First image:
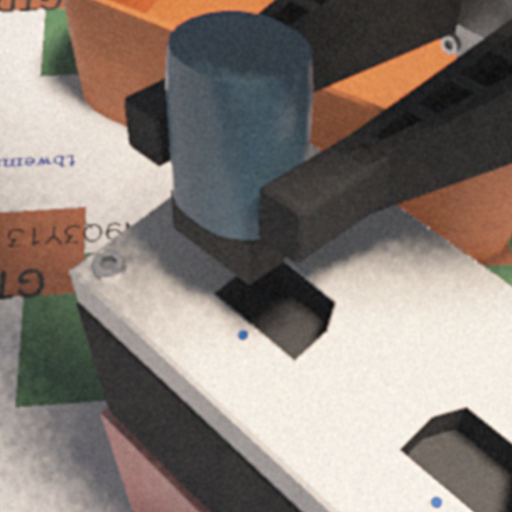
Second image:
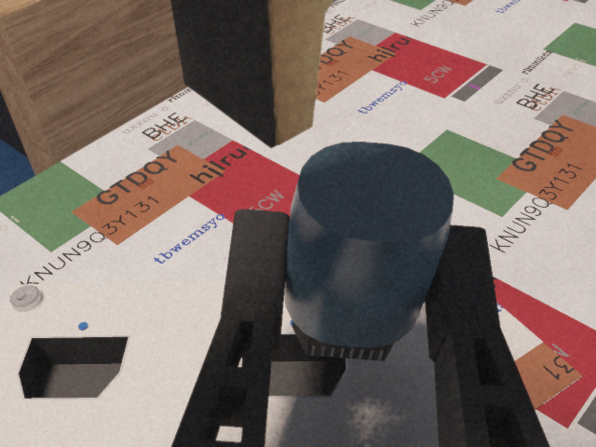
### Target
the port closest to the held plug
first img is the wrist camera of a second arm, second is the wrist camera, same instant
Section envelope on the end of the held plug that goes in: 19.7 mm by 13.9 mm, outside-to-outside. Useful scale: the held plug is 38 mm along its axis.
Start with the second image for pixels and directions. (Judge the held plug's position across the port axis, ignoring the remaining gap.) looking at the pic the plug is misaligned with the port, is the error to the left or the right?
to the right
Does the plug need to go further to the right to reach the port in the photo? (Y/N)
N
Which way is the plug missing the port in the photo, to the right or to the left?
It's missing it to the right.
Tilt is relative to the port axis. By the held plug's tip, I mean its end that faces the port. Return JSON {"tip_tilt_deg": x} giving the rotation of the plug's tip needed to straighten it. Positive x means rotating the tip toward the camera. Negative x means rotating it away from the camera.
{"tip_tilt_deg": 9}
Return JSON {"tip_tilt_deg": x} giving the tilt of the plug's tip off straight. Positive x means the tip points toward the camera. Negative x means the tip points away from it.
{"tip_tilt_deg": -9}
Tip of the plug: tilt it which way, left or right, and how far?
7° to the right
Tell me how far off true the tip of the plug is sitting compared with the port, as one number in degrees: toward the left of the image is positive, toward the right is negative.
7°
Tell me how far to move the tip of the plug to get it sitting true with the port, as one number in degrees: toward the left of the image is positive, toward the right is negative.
-7°
